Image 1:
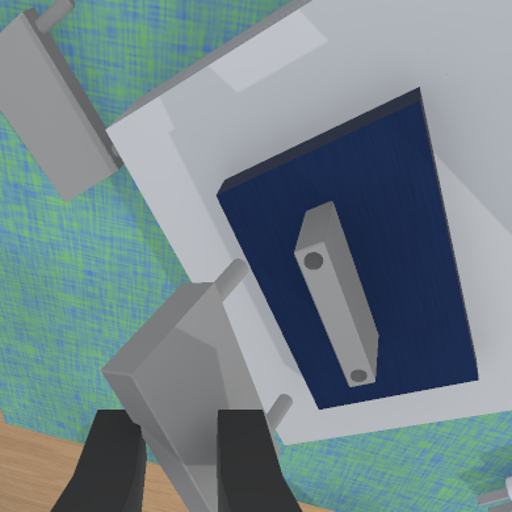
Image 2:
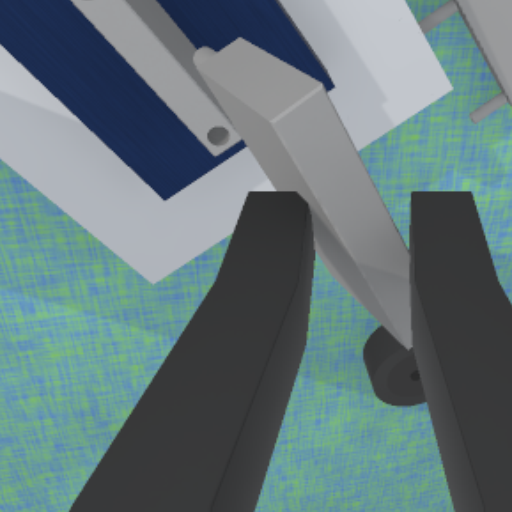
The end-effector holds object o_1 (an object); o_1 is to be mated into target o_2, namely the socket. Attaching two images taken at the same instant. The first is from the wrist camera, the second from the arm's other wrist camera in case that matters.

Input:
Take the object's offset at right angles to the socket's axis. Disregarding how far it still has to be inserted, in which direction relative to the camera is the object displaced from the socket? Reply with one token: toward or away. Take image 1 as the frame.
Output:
toward

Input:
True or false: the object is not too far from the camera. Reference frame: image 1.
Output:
True

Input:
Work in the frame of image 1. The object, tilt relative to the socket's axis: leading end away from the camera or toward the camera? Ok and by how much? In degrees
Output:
toward, 7 degrees

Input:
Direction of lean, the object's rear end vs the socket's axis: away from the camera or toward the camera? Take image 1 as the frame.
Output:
away

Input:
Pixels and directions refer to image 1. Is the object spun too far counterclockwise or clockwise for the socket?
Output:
Clockwise

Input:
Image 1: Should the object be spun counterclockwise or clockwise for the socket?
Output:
Counterclockwise

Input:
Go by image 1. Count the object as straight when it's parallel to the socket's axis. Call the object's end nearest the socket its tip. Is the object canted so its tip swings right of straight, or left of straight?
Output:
Right

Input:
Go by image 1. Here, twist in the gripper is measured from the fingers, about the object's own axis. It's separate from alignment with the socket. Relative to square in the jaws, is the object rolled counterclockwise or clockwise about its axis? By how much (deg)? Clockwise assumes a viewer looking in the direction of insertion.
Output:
counterclockwise, 25 degrees

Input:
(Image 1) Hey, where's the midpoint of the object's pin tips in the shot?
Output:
(266, 338)

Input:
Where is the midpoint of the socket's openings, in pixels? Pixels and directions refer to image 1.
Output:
(337, 323)

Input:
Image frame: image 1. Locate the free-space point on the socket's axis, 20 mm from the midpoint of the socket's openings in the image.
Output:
(331, 365)

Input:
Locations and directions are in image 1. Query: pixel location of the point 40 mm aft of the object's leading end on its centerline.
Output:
(185, 446)

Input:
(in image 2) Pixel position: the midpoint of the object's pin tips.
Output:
(258, 144)

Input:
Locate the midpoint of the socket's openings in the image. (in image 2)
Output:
(157, 68)

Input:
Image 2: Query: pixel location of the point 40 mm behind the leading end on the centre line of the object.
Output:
(354, 222)

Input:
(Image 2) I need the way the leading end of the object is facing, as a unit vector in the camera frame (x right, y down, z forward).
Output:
[-0.53, -0.43, 0.73]

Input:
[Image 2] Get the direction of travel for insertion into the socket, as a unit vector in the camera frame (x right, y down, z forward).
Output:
[-0.26, -0.59, 0.76]

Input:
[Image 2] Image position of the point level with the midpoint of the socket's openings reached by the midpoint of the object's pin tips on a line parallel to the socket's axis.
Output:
(245, 94)

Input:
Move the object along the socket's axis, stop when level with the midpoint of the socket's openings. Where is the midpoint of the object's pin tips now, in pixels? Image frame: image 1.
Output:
(281, 288)
